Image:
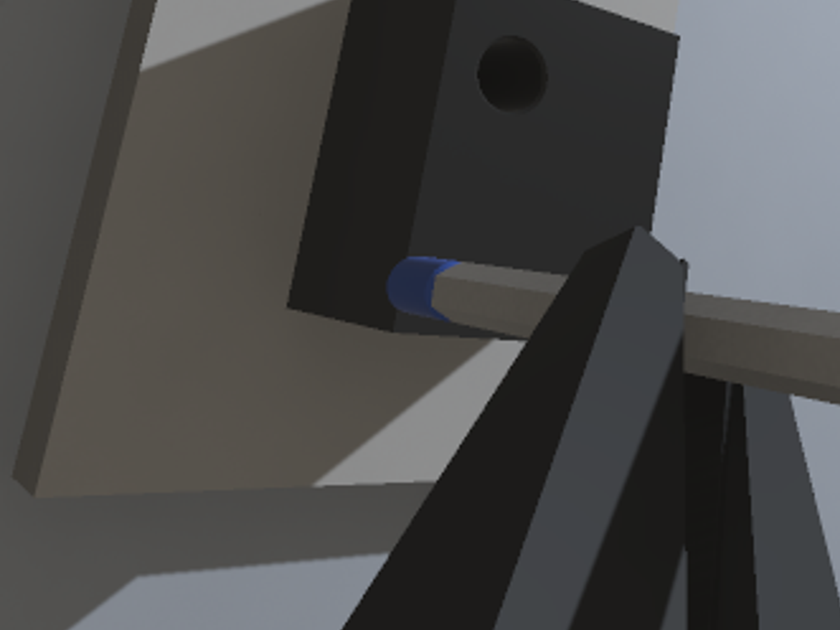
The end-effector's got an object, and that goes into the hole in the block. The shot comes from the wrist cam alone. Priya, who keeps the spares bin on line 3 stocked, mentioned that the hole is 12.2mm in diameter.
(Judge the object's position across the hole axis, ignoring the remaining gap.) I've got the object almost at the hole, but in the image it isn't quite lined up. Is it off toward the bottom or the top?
bottom

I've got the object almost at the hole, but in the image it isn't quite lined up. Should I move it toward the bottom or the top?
top

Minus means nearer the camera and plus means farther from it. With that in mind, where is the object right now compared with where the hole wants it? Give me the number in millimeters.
-28.5 mm
